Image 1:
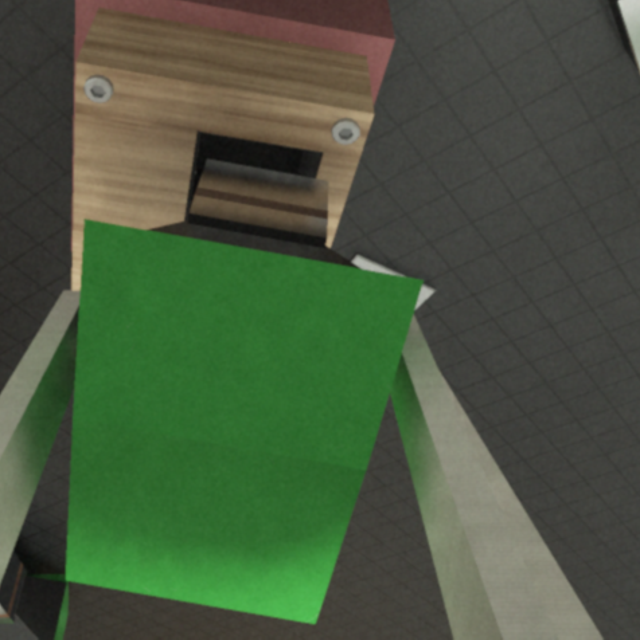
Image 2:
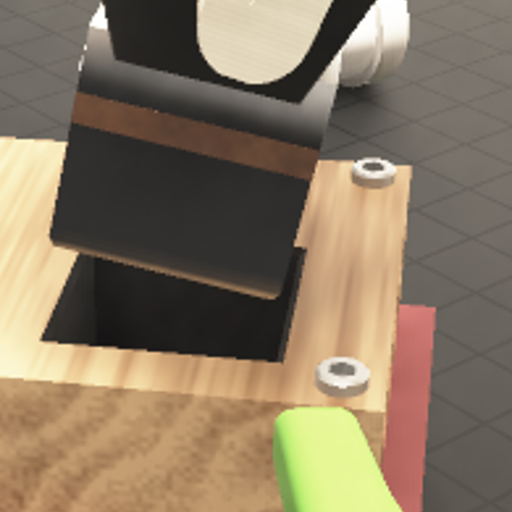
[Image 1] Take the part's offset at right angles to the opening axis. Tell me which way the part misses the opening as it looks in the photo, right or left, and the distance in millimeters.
Right, 3 millimeters
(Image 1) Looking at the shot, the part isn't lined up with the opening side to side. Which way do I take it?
Left
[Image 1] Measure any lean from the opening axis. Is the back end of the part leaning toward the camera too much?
Yes
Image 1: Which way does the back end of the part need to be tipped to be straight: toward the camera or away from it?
The back end needs to be tipped away from the camera.
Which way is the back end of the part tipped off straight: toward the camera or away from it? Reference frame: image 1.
The back end is tipped toward the camera.
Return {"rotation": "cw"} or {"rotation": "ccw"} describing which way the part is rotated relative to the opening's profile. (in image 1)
{"rotation": "ccw"}
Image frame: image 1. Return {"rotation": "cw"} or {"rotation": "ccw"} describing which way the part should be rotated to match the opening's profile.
{"rotation": "cw"}
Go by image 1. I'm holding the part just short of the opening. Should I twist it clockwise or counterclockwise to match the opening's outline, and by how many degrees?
Clockwise, 2 degrees.
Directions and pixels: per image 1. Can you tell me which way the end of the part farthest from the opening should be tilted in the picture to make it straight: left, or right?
Right
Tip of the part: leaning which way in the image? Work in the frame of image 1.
Right
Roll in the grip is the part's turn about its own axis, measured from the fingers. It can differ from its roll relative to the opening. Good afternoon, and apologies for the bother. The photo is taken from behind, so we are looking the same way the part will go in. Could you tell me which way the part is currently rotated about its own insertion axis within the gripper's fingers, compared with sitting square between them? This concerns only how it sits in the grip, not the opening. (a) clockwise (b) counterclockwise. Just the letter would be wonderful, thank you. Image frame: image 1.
a
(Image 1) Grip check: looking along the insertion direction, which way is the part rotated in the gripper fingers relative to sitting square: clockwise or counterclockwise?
Clockwise
